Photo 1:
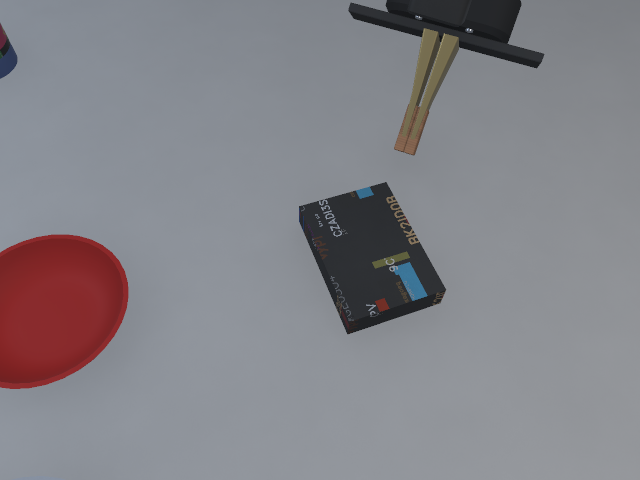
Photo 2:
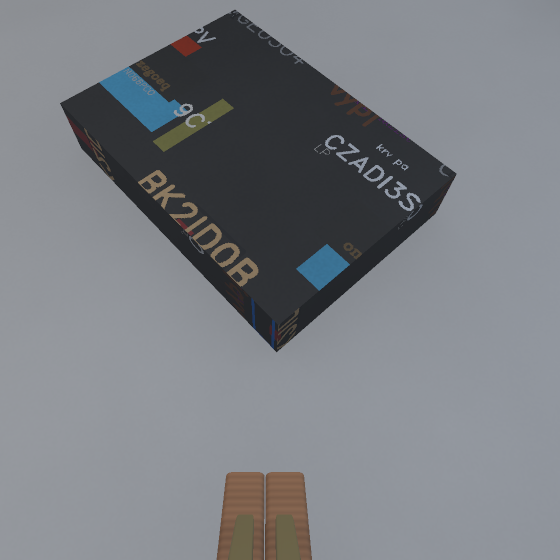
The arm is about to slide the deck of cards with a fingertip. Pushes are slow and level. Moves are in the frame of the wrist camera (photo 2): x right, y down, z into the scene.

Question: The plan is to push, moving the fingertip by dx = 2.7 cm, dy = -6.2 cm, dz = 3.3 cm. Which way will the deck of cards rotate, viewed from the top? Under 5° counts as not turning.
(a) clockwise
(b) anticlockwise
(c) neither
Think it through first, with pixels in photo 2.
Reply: The push goes from (264, 503) to (374, 204).
In photo 2, it goes mostly up.
The center of mass is at (253, 160). Projected to the push's height, it's at (252, 148).
The push's line passes right of the center of mass.
Pushing up, right of the center of mass, turns it counterclockwise.
Answer: b

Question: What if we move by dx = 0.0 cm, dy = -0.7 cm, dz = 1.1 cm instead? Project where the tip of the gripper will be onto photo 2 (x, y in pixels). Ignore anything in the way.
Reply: (266, 449)

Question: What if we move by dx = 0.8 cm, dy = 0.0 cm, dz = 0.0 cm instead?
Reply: (307, 503)

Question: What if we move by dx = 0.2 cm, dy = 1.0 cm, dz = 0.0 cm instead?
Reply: (274, 555)

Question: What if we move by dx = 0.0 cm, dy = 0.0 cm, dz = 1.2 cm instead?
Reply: (266, 476)
